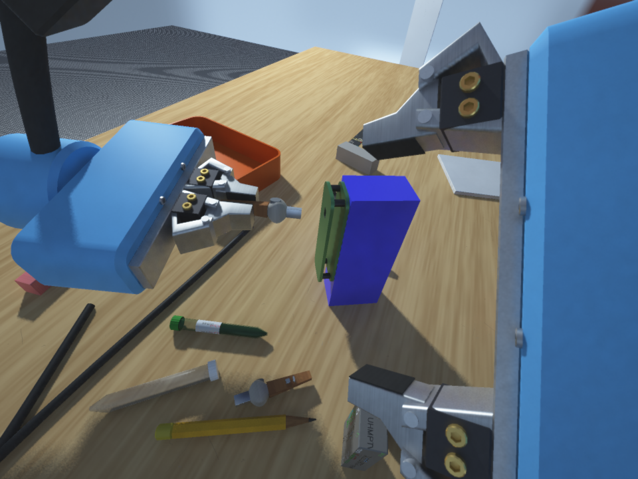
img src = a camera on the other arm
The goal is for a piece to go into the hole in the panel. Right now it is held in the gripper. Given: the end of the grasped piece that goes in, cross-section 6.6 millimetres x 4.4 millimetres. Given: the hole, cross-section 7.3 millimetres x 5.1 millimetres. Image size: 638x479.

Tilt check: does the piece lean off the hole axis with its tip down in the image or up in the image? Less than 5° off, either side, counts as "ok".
Down

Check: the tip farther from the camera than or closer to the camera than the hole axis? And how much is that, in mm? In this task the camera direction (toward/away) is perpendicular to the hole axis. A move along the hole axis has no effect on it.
Unclear from this view: probably between 16.0 mm closer and 0.0 mm. A closer look or another angle would help.

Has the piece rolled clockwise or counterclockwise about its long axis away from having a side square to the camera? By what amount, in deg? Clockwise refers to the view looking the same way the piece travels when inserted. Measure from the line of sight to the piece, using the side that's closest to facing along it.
Can't tell exactly from this view: somewhere between 57° clockwise and 9° clockwise. I'd look again from closer, or from another side.

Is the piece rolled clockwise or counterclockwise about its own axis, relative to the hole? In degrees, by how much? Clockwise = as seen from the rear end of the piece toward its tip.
Can't tell exactly from this view: somewhere between 9° clockwise and 39° counterclockwise. I'd look again from closer, or from another side.

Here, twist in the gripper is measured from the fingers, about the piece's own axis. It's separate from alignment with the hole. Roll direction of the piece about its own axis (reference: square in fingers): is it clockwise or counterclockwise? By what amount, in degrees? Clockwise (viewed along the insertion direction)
Can't tell exactly from this view: probably between 2° clockwise and 46° counterclockwise. I'd look again from closer, or from another side.
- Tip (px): (301, 213)
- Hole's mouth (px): (324, 212)
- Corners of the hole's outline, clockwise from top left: (324, 206), (326, 211), (324, 219), (323, 214)
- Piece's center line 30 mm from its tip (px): (257, 208)
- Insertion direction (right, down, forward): [0.99, -0.03, 0.17]

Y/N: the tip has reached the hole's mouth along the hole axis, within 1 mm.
No
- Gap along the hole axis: 17.2 mm
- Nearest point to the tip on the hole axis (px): (300, 213)
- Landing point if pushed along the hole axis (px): (325, 213)
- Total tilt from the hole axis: 11°
